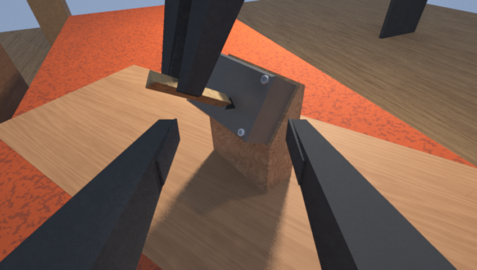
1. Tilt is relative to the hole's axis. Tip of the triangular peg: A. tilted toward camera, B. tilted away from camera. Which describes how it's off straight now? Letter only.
B

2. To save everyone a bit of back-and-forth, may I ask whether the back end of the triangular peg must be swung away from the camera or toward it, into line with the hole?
Away

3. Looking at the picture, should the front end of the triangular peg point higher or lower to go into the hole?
higher

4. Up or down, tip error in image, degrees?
Down 2°

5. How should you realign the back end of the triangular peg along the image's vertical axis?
Tilt it down

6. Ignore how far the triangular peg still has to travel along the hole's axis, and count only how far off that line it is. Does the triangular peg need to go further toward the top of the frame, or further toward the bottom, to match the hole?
Further toward the bottom

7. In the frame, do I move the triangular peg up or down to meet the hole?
down

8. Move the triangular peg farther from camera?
No

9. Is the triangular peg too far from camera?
Yes

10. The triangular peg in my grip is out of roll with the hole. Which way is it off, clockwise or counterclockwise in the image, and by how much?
Counterclockwise, by 10°.

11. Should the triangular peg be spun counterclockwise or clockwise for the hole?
Clockwise

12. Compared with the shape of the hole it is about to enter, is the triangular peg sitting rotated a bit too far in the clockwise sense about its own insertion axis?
No
